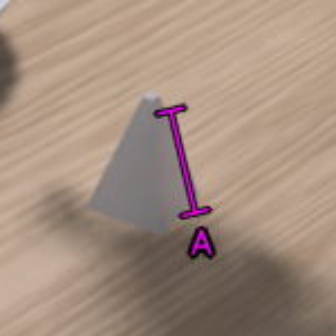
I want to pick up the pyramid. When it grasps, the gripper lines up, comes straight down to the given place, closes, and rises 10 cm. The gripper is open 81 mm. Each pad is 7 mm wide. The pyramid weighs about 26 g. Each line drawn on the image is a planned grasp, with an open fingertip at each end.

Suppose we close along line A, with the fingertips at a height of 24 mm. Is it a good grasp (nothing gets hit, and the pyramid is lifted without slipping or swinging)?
No
